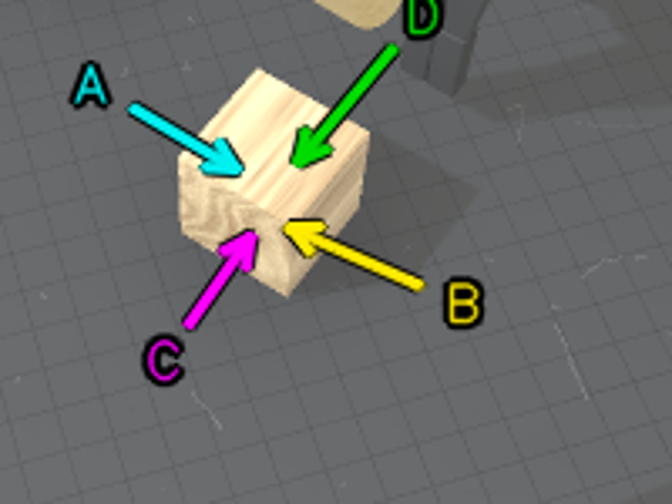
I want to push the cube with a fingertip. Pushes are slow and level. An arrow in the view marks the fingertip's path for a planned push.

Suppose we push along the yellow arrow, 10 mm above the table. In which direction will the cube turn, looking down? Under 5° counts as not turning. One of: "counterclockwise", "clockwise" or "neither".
clockwise
